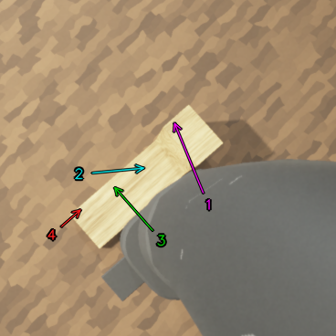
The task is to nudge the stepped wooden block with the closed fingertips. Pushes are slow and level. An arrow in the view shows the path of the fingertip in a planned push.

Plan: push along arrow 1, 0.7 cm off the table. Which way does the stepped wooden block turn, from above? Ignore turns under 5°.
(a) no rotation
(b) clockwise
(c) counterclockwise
c
